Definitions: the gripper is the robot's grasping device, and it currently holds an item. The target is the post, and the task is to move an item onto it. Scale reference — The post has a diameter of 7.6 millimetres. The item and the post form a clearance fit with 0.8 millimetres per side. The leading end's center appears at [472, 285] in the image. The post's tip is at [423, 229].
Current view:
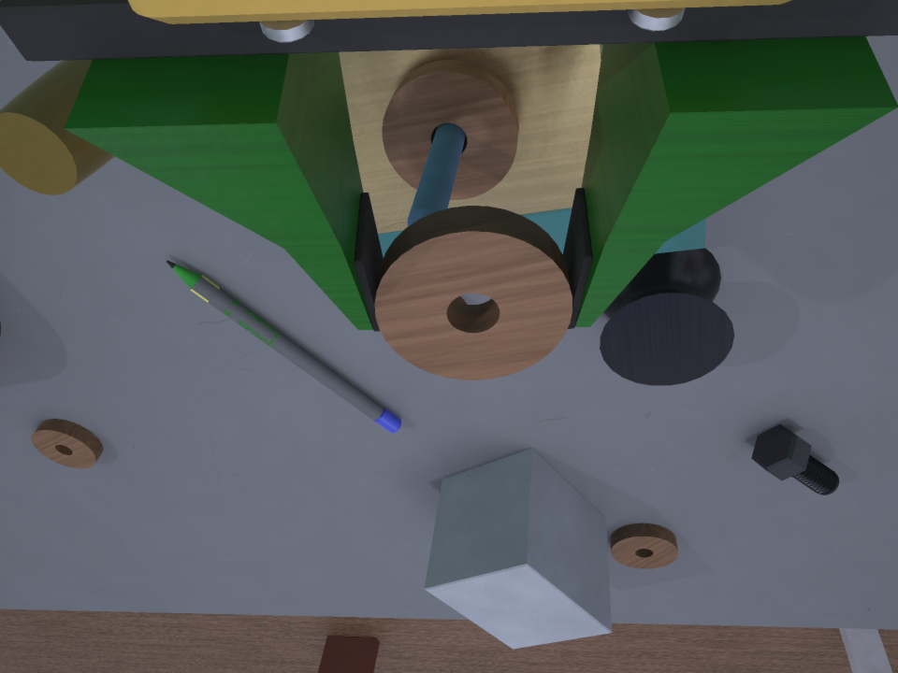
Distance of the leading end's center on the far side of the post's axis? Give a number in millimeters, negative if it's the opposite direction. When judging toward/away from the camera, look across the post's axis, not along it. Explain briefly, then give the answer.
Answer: Leading end at [472, 285], post at [423, 229]
Gap along the axis ≈ 18.2 mm
Pushed straight on, it lands at [482, 229]
Its miss has a component of 12.4 px toward the camera
Scale that way ≈ 4.08 px/mm
Offset = 12.4 / 4.08 = 3.0 mm
So: -3.0
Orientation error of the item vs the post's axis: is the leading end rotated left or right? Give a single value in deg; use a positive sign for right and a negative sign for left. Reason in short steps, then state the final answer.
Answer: Leading end at [472, 285]
10 mm back along its center line: [473, 322]
If it were straight, that would be at [466, 322]
The difference has a component of 6.4 px right
At about 5.84 px/mm, that's 6.4 / 5.84 = 1.1 mm
Its tail end leans asin(1.1 / 10) = 6° that way, so its leading end points left
So: -6
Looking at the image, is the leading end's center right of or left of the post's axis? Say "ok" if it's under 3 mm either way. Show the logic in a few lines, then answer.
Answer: Leading end at [472, 285], post at [423, 229]
Gap along the axis ≈ 18.2 mm
Pushed straight on, it lands at [482, 229]
Its miss has a component of 57.2 px right
Scale that way ≈ 4.89 px/mm
Offset = 57.2 / 4.89 = 11.7 mm
So: right
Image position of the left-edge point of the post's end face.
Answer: [414, 226]
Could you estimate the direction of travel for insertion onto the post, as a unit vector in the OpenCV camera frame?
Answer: [0.13, -0.68, 0.72]
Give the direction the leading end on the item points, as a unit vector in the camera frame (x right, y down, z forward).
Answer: [0.02, -0.69, 0.72]
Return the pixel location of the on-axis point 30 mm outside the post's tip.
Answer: [395, 326]
